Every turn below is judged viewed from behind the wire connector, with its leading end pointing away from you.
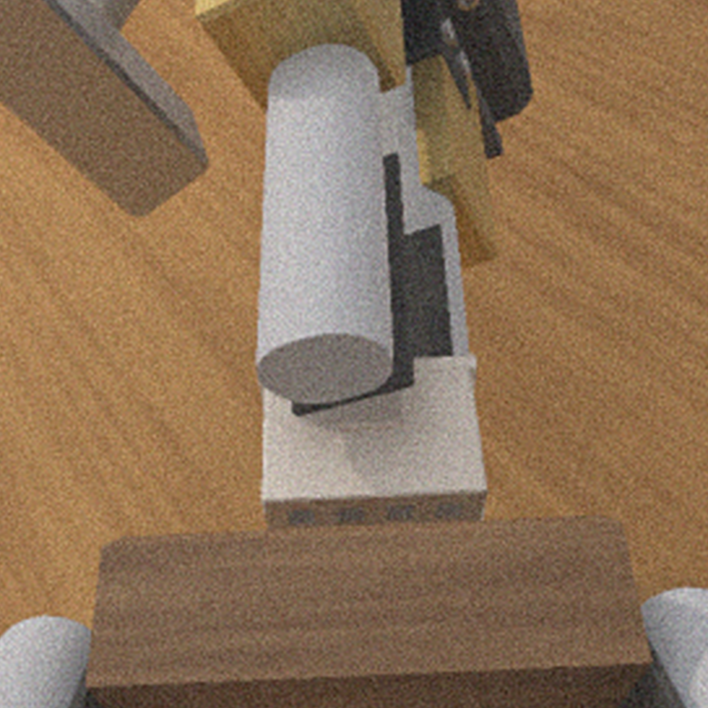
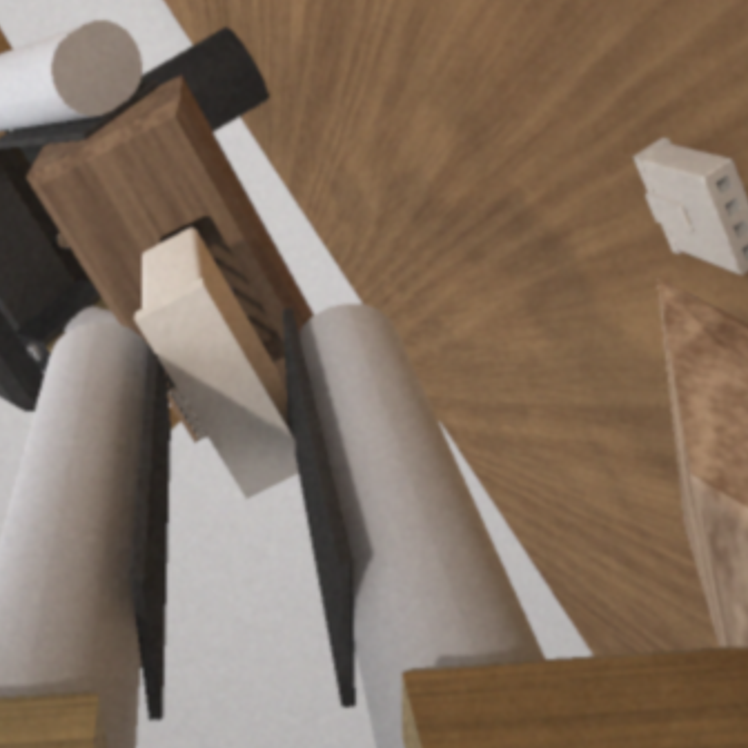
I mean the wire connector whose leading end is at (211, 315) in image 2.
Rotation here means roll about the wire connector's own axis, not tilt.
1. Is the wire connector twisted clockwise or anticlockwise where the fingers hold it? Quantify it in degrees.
24° anticlockwise
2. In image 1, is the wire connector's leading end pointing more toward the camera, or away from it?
Toward
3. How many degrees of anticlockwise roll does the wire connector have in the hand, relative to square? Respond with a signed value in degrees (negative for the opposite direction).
24
